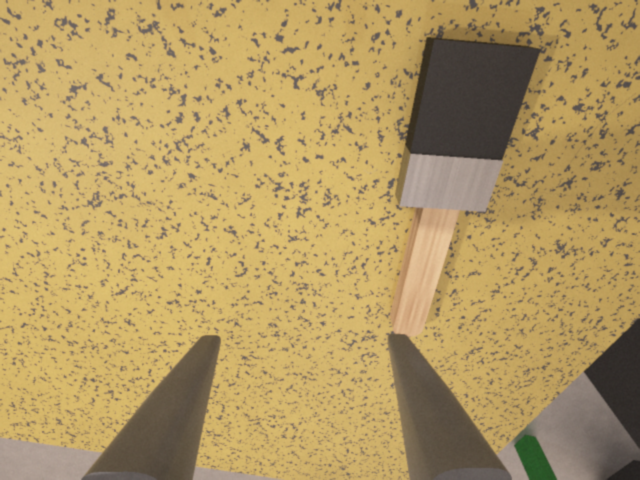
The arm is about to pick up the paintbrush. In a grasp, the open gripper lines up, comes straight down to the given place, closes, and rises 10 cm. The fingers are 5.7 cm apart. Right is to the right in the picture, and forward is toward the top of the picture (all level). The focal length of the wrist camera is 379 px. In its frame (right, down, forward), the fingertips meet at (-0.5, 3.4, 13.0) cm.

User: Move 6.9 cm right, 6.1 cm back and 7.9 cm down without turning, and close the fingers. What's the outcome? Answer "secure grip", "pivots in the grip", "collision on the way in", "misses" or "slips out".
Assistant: secure grip
